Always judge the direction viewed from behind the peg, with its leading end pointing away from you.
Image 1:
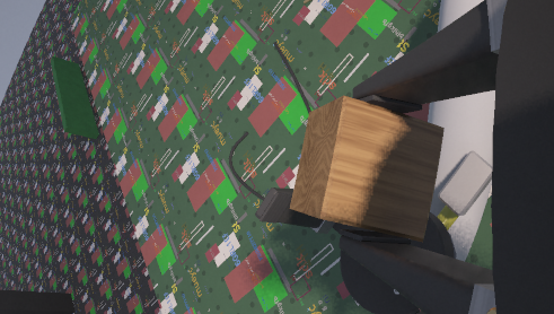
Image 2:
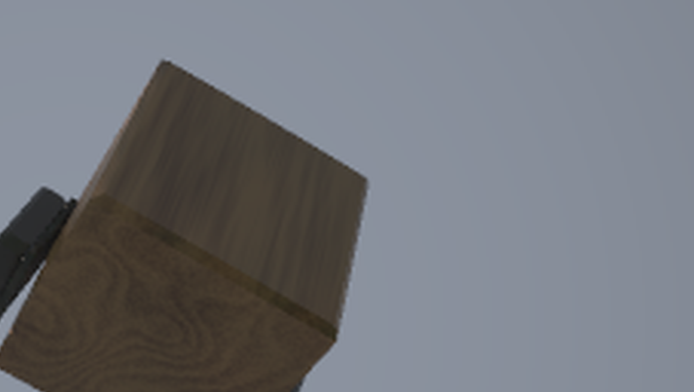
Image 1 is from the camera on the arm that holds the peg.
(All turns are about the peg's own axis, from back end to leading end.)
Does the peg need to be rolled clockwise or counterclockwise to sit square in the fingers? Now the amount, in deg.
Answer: counterclockwise, 6.9 degrees

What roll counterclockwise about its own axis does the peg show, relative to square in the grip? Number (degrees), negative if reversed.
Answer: -6.9
